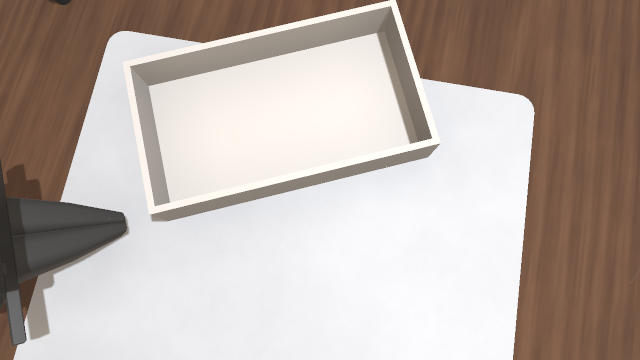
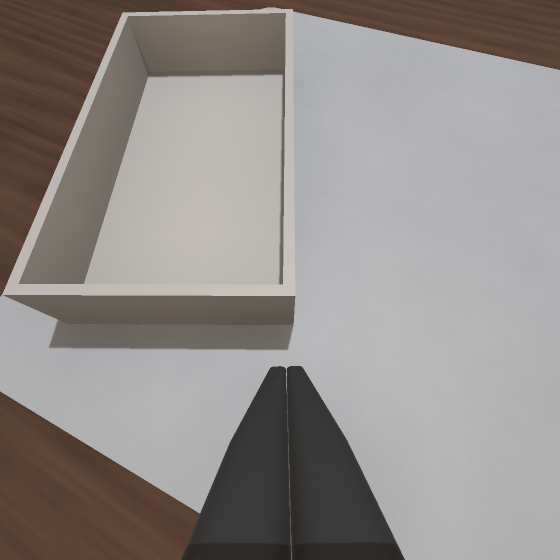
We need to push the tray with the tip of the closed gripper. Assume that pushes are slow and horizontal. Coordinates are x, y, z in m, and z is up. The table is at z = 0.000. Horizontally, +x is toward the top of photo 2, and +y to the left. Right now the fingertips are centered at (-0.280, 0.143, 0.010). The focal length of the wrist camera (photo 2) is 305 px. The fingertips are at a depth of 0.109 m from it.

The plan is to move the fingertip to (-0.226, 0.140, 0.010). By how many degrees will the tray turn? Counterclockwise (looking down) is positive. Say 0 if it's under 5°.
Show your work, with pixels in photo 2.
The push goes from (286, 382) to (292, 251).
In photo 2, it goes mostly up.
The center of mass is at (198, 154).
The push's line passes right of the center of mass.
Pushing up, right of the center of mass, turns it counterclockwise.
Answer: 9

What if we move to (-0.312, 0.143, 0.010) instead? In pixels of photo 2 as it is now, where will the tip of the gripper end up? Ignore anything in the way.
(287, 492)

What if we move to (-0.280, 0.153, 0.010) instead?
(259, 382)

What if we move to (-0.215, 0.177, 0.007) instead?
(210, 236)

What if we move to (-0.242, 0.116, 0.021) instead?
(356, 275)

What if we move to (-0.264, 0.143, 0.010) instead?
(286, 340)

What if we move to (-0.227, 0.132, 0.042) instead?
(316, 205)
